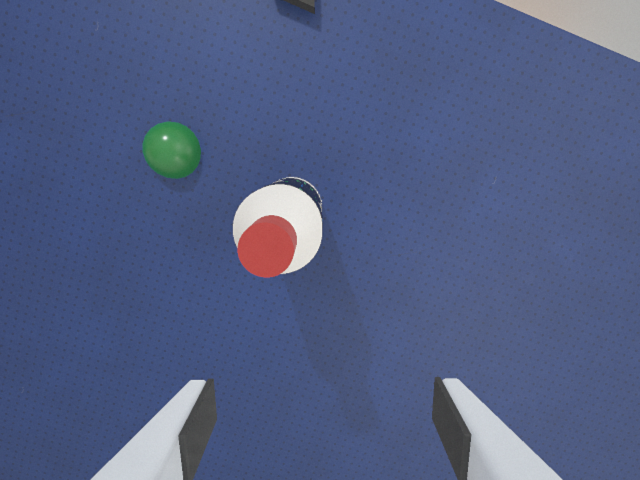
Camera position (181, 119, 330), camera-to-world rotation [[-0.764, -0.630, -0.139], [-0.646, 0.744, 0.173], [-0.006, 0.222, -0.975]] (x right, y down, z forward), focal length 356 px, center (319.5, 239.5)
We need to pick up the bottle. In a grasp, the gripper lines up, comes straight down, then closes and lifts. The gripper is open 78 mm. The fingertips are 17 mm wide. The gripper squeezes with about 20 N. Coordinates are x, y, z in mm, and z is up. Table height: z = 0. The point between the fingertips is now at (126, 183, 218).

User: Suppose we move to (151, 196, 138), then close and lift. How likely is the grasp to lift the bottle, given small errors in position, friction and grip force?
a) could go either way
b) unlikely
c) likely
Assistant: b
